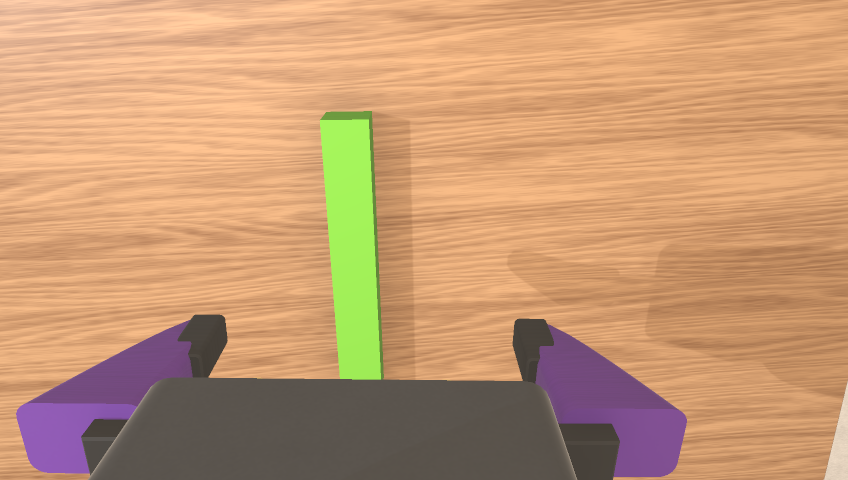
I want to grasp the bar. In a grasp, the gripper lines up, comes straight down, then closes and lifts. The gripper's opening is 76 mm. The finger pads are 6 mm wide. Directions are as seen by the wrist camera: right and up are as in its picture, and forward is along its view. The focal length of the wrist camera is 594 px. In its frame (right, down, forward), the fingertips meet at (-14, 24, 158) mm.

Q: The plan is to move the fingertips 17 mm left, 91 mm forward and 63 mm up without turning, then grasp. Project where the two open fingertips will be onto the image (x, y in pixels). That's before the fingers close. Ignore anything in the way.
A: (258, 145) and (440, 148)

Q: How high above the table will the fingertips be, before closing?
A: 7 mm

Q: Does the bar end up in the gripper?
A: Yes.
